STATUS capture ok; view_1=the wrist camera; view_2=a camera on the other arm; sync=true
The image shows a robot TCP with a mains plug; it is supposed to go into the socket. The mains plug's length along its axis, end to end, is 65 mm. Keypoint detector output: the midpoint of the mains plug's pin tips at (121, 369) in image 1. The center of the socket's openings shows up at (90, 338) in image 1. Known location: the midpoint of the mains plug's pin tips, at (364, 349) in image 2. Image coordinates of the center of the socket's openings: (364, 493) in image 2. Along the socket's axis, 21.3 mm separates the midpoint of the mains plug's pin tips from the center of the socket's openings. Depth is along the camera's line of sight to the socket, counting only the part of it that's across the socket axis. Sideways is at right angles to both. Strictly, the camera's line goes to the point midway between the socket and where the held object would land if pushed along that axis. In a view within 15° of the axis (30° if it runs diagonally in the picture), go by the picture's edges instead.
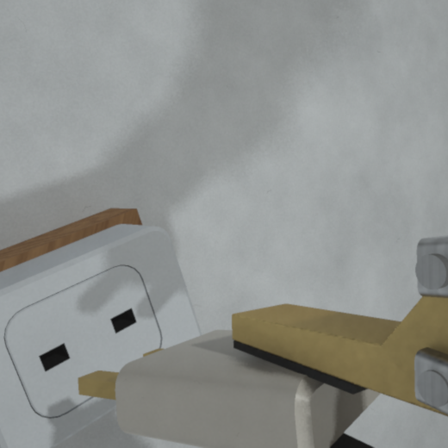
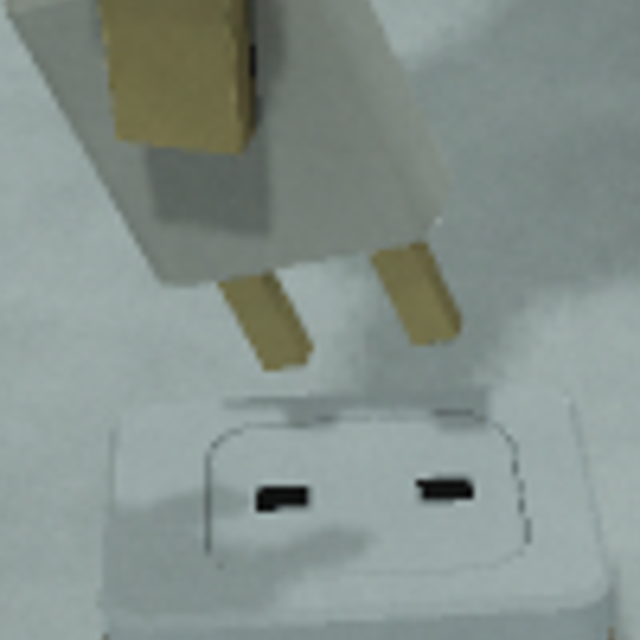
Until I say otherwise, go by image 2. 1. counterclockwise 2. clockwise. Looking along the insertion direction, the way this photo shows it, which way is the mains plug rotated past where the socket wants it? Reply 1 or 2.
2

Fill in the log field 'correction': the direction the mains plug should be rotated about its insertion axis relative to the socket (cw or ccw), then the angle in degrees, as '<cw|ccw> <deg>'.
ccw 19

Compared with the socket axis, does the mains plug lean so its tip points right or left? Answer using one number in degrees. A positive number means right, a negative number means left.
21

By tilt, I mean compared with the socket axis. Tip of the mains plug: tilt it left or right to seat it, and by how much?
Left by 21°

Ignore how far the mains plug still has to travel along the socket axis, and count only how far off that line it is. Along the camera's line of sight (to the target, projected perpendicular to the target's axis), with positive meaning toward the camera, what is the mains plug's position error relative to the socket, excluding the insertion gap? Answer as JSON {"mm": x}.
{"mm": -3.8}

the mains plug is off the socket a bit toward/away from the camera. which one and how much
away, 3.8 mm

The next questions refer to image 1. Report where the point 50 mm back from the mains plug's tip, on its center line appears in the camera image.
(287, 385)

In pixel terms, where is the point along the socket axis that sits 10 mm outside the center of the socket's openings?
(103, 345)

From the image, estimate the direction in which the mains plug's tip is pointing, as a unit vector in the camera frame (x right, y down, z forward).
[-0.85, 0.11, 0.52]

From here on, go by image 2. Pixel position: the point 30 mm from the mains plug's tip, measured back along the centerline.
(270, 168)

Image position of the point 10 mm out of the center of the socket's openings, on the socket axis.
(362, 435)

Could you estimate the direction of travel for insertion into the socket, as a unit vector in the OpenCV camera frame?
[0.04, 0.81, 0.59]

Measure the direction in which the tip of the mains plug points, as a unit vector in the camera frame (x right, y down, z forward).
[0.40, 0.75, 0.53]

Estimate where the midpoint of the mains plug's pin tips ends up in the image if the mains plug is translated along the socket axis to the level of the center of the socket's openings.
(368, 476)

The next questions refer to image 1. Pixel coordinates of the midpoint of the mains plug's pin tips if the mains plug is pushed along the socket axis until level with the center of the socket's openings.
(92, 350)

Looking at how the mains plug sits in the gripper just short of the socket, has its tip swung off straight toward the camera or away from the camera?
Its tip has swung 13° toward the camera.

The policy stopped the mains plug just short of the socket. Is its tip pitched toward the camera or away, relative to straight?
Its tip is pitched toward the camera.
